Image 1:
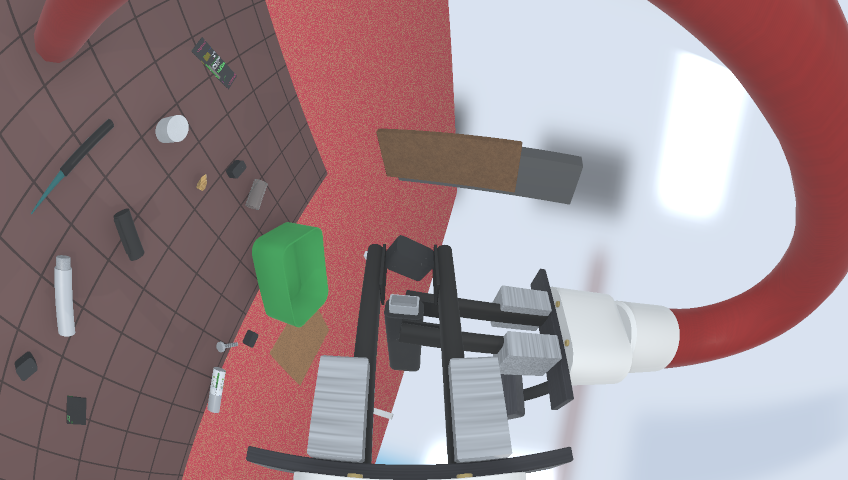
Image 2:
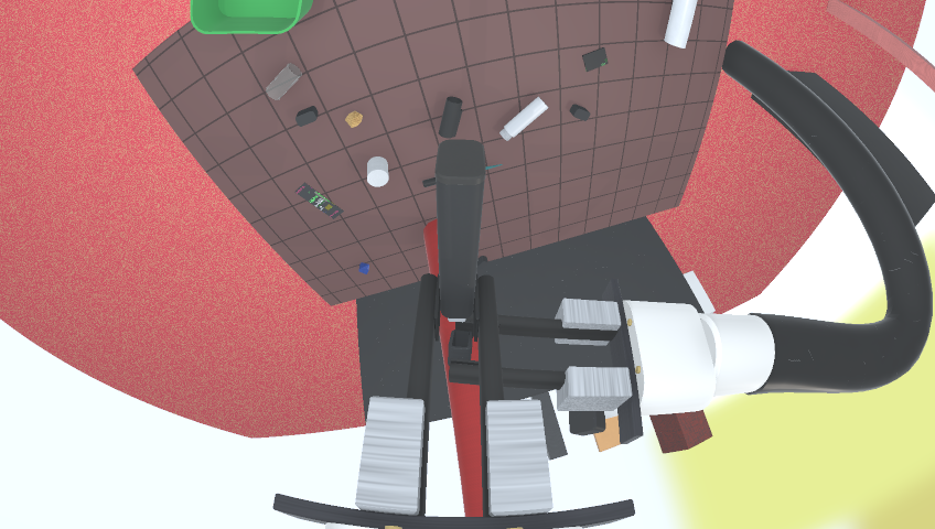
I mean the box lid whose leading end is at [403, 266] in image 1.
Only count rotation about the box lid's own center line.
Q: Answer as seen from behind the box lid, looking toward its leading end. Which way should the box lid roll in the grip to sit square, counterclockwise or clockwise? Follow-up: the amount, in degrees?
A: 1 degree counterclockwise
